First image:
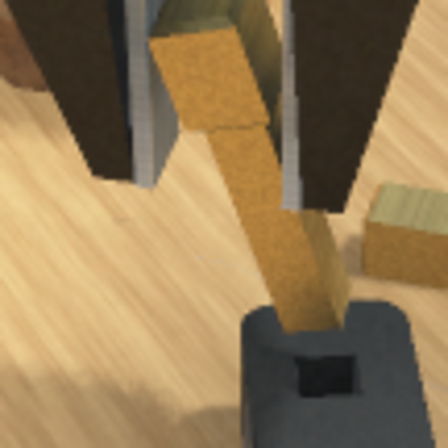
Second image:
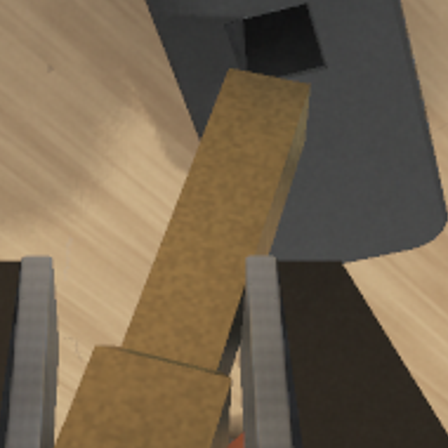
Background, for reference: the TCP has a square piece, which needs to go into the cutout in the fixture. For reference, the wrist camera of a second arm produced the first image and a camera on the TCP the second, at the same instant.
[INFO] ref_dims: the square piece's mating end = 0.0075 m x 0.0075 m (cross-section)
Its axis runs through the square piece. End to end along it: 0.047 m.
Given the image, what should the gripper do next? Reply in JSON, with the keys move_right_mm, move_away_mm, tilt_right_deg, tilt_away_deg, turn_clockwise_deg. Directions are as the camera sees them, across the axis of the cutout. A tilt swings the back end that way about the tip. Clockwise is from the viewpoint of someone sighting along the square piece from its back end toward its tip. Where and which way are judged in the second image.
{"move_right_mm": 1.3, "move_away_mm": 0.9, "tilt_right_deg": 17, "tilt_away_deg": -3, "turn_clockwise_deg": -18}

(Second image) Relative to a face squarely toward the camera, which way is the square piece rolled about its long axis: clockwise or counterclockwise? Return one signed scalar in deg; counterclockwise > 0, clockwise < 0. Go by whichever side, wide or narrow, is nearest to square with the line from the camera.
11
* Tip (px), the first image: [318, 310]
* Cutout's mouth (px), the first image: [327, 374]
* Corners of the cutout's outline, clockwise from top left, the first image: [294, 356], [353, 353], [360, 393], [300, 396]
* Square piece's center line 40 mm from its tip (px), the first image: [218, 48]
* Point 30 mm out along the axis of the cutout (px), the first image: [332, 182]
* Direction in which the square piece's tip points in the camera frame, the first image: [0.29, 0.69, 0.66]
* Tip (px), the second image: [267, 106]
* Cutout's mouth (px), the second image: [276, 46]
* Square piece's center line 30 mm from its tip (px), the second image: [174, 369]
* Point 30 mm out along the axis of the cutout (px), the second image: [298, 273]
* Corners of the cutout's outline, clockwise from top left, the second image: [226, 25], [306, 4], [324, 67], [247, 86]
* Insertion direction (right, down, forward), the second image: [0.01, -0.71, 0.71]
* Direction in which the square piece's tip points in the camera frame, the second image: [0.29, -0.74, 0.61]
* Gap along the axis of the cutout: 10 mm
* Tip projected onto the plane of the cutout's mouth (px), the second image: [261, 40]
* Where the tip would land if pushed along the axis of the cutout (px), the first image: [317, 369]
